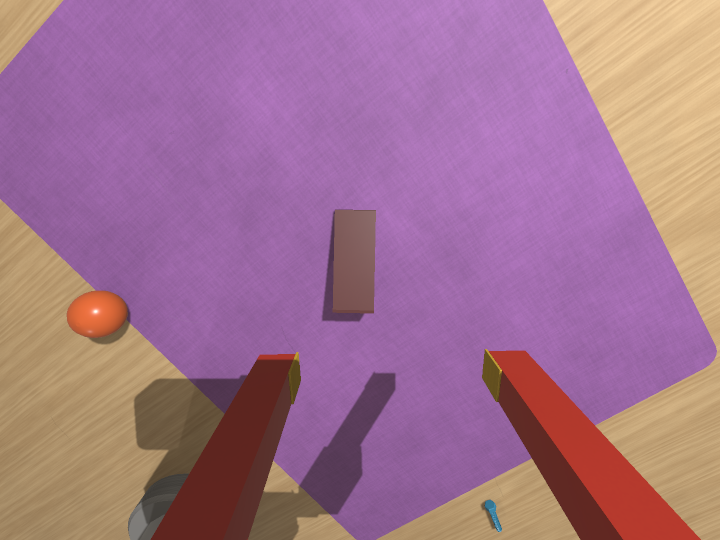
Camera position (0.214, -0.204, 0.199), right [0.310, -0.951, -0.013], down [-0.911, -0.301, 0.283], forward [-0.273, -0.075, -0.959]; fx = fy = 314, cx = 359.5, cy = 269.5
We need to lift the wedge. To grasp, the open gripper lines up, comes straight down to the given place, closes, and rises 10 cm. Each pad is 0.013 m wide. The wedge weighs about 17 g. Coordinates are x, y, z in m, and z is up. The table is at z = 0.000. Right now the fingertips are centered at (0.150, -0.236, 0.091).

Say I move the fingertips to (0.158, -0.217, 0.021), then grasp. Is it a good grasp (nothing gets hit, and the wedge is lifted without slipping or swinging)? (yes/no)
no

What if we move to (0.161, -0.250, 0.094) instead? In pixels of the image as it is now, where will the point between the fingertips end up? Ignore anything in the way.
(437, 355)

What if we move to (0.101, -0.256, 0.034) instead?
(387, 387)

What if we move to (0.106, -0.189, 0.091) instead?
(251, 421)

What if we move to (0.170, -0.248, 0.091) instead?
(440, 328)

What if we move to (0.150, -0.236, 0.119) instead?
(398, 417)

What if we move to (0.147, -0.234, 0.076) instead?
(381, 348)

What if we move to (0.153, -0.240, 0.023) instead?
(389, 297)
